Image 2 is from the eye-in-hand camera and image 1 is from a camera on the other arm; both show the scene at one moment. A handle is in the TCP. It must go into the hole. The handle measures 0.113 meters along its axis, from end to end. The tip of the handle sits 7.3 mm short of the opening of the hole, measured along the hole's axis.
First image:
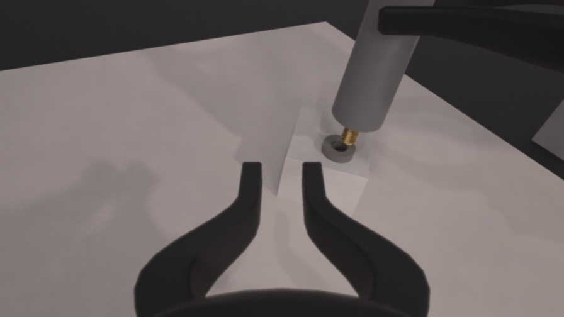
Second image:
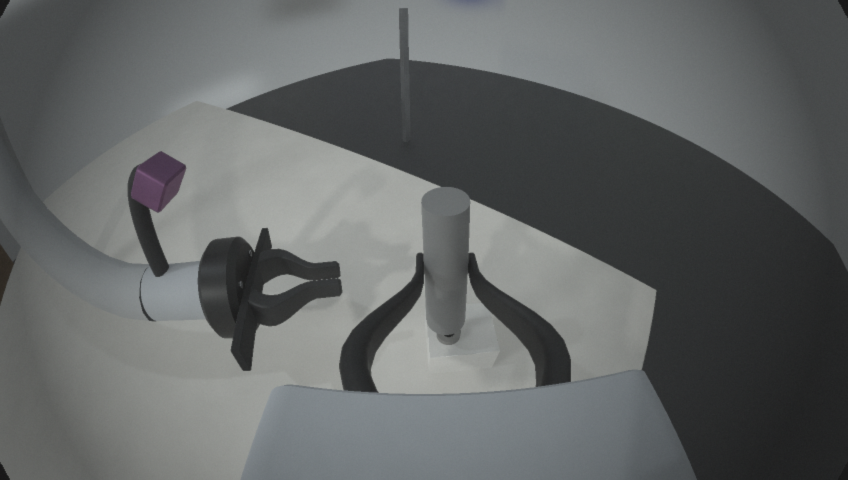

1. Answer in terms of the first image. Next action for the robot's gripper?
Swing the handle's back end 3° away from the camera, pivoting on its bottom. Shift the handle 3.1 mm left and 2.8 mm away from the camera. Then push it straight in.
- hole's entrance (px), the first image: [339, 145]
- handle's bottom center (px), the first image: [347, 139]
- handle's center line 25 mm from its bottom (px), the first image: [362, 102]
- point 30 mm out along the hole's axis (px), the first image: [355, 99]
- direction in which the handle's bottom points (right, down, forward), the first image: [-0.15, 0.68, 0.71]
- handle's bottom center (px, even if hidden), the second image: [445, 330]
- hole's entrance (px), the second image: [448, 331]
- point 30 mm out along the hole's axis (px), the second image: [451, 309]
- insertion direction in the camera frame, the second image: [0.00, 0.73, 0.68]
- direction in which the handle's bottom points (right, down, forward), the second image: [0.05, 0.72, 0.69]
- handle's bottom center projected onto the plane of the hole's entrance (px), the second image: [445, 335]
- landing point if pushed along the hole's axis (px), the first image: [343, 150]
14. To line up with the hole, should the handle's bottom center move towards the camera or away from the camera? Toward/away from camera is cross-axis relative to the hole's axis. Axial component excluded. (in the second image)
away
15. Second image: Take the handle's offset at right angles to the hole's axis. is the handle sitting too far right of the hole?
no
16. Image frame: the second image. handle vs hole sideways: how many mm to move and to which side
2.4 mm, right
